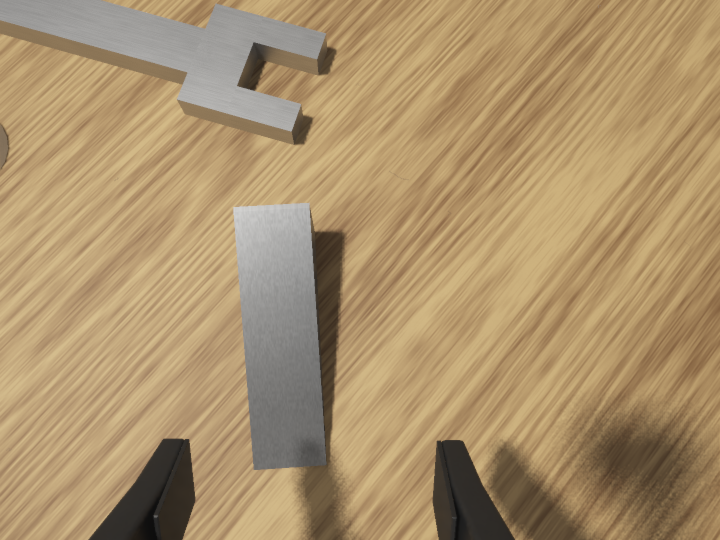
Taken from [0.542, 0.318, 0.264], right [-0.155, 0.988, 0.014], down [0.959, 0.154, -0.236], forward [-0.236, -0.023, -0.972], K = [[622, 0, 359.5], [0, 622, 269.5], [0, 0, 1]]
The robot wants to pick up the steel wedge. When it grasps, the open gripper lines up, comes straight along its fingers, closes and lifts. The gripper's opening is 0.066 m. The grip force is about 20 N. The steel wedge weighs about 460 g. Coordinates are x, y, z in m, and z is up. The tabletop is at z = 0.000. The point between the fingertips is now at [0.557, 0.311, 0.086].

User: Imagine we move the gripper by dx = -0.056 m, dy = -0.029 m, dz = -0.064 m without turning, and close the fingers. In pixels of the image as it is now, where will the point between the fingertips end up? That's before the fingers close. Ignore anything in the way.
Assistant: [274, 300]

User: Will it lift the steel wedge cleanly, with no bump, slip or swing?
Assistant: Yes.

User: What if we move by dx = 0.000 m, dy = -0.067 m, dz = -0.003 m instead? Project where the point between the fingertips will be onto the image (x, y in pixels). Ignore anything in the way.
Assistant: [77, 431]

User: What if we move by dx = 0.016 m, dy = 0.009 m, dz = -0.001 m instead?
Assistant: [338, 536]

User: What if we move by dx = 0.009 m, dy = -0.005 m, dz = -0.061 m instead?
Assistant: [306, 482]

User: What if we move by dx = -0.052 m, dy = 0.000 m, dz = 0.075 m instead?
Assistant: [340, 194]

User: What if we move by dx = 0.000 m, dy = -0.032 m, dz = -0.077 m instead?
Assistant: [244, 442]

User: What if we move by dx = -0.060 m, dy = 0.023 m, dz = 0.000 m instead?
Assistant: [424, 271]

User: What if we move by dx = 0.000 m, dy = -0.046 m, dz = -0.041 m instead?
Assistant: [185, 439]

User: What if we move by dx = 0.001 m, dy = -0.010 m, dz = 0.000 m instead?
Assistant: [275, 468]
